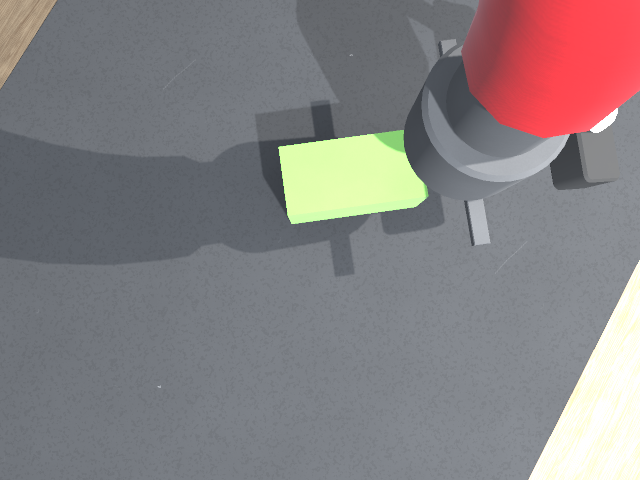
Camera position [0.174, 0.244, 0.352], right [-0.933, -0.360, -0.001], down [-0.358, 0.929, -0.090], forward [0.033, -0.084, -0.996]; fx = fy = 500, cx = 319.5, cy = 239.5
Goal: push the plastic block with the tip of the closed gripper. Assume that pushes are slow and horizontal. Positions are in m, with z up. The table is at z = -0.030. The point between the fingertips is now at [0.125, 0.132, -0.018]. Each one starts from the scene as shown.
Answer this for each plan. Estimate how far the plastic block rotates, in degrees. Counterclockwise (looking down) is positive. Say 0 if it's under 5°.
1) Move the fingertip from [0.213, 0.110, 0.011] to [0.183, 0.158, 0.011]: 0
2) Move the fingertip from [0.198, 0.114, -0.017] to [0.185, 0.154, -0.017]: 0
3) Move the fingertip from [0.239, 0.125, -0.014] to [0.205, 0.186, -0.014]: 38
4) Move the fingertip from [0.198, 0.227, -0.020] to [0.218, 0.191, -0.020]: -27
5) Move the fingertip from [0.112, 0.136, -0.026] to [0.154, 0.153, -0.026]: 0
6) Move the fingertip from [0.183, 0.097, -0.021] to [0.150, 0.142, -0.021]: -32
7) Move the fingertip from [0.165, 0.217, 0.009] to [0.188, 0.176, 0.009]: -20
